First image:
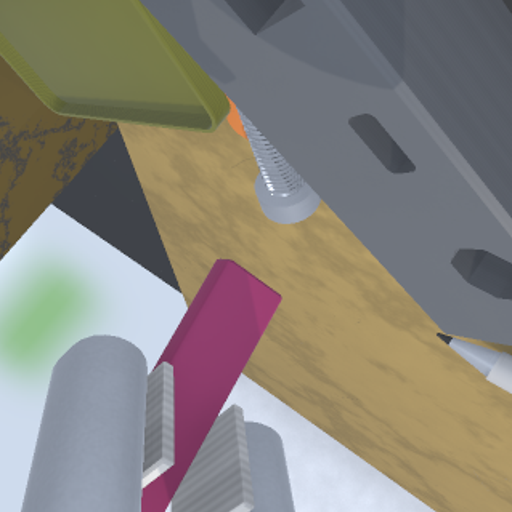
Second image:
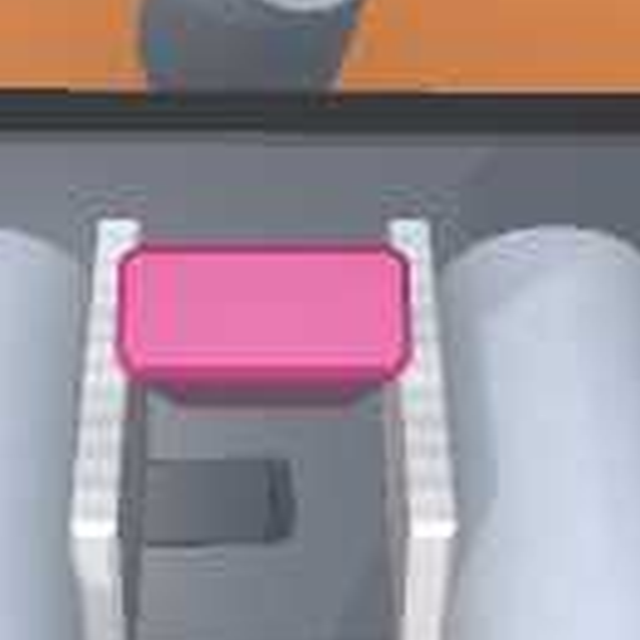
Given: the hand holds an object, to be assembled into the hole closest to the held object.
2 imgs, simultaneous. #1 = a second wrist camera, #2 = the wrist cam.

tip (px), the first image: (250, 277)
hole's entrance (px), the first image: (381, 144)
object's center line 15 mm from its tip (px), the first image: (211, 347)
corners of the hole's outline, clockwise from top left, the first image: (344, 119), (370, 111), (419, 171), (391, 174)
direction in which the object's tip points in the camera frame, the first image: [0.50, -0.85, 0.17]
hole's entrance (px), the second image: (209, 501)
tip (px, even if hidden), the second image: (263, 364)
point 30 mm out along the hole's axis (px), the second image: (258, 506)
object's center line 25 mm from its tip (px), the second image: (263, 343)
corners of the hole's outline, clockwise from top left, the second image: (122, 460), (293, 456), (295, 543), (122, 548)
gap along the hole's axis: 32.7 mm
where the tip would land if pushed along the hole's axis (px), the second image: (210, 384)
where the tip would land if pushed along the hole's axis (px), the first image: (346, 150)

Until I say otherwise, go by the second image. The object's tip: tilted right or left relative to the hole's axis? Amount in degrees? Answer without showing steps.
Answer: right, 8°

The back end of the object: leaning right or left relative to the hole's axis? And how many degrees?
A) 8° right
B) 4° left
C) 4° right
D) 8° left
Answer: D

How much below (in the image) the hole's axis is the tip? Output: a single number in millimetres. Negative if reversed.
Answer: -9.8

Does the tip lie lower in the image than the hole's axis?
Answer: no
